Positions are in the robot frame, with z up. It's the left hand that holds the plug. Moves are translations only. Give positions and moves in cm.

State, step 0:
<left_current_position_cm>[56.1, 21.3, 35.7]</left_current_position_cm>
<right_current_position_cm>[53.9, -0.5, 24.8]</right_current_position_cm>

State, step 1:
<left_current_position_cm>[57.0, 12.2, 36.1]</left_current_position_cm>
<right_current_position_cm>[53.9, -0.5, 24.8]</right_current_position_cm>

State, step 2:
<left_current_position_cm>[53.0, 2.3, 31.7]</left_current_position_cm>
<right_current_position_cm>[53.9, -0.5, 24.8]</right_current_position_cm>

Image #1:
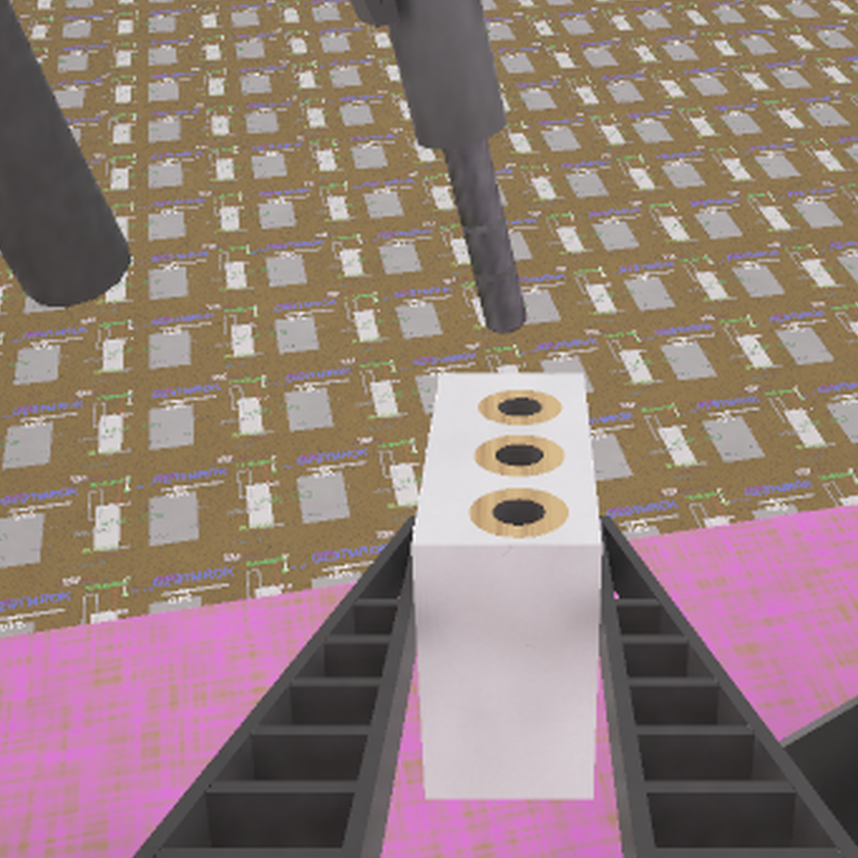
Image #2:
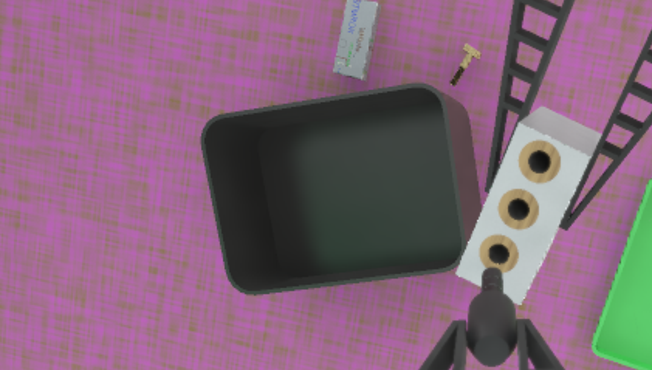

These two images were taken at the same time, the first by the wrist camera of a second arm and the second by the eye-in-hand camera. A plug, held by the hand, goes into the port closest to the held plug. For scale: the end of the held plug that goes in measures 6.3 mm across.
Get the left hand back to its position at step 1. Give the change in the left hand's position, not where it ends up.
[4.0, 9.9, 4.4]

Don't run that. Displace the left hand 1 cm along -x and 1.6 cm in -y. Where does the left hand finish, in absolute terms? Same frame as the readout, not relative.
[52.0, 0.7, 31.7]
